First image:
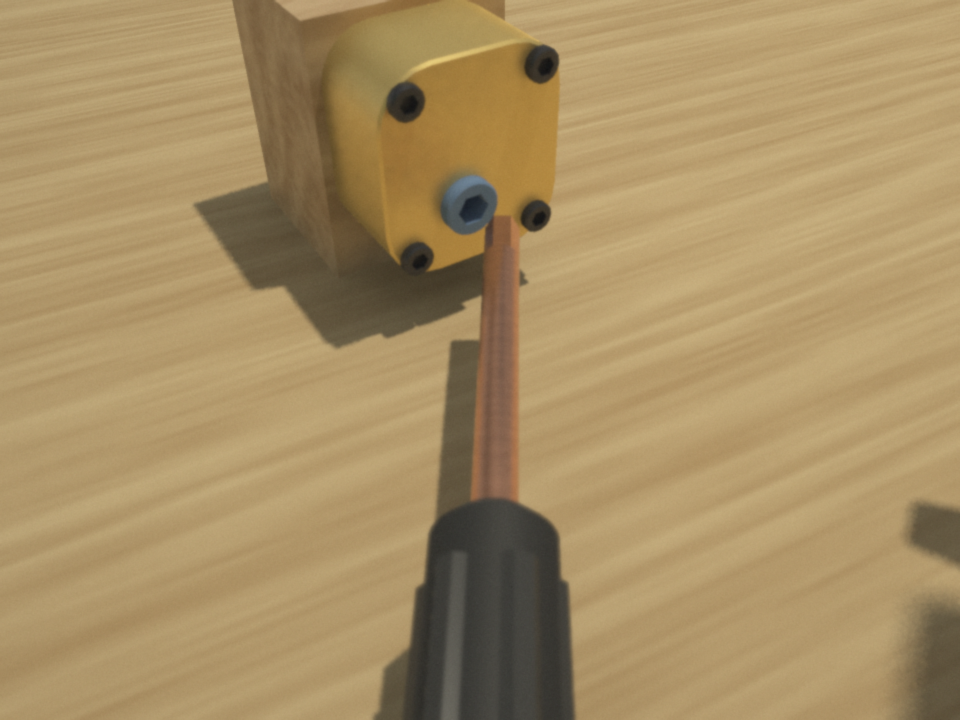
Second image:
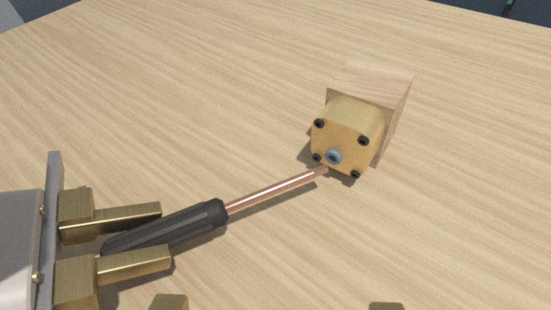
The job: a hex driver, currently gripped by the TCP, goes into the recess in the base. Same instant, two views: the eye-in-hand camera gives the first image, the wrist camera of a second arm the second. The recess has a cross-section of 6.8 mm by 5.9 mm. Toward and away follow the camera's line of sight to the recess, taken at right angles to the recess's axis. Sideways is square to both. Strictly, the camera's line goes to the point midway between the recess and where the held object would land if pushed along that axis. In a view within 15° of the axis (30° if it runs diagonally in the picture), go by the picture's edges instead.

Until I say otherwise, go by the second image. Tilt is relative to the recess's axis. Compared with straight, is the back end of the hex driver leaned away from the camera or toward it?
Away from the camera

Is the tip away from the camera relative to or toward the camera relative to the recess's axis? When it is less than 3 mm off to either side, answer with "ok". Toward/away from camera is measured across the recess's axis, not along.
ok

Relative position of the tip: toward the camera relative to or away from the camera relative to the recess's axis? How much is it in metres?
0.0010 m toward
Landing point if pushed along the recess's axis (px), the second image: (333, 158)
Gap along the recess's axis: 0.0090 m
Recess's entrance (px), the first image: (473, 209)
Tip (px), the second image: (326, 167)
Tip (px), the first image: (502, 226)
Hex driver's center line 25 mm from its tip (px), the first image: (499, 313)
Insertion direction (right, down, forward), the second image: [0.54, -0.67, 0.51]
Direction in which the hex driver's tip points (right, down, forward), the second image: [0.92, -0.35, 0.19]

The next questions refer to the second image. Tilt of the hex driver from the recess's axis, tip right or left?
Right

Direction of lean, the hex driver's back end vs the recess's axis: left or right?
Left
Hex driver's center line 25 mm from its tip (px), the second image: (290, 182)
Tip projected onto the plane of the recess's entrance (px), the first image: (477, 204)
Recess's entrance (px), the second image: (331, 158)
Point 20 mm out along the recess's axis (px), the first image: (532, 260)
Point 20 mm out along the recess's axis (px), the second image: (317, 180)

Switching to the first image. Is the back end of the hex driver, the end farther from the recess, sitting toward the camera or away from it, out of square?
Toward the camera

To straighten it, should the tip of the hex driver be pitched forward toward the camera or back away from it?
The tip should be pitched forward toward the camera.
